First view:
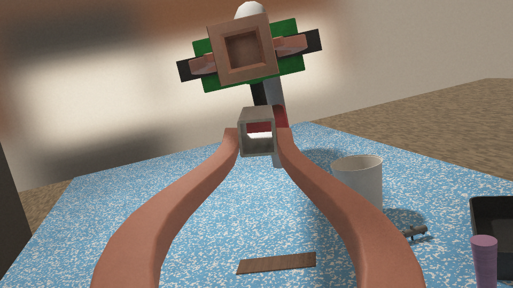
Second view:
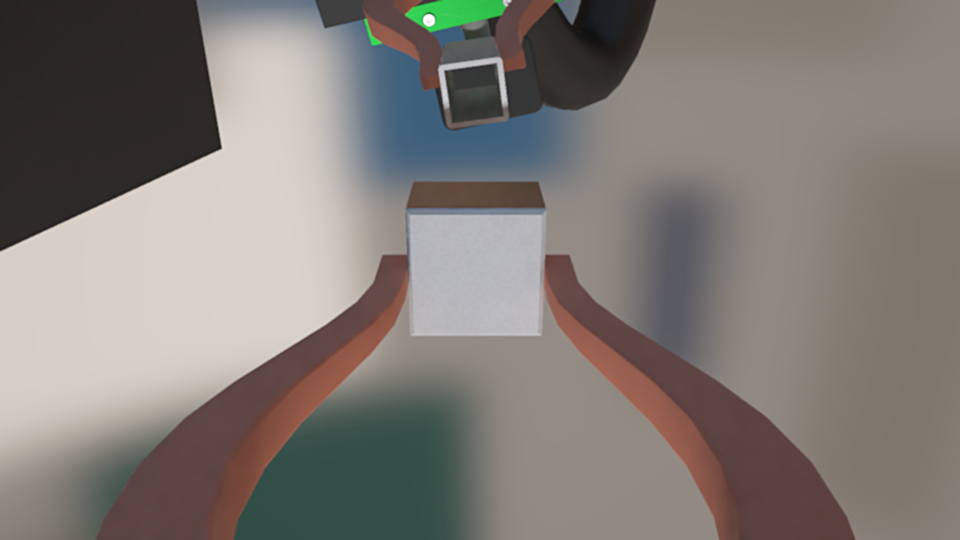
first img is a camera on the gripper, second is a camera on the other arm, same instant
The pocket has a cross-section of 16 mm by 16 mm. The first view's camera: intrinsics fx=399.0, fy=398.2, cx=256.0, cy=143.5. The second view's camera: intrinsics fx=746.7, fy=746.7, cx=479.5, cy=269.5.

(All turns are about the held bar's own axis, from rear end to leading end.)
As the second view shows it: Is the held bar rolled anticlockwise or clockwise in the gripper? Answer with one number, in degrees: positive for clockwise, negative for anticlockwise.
5
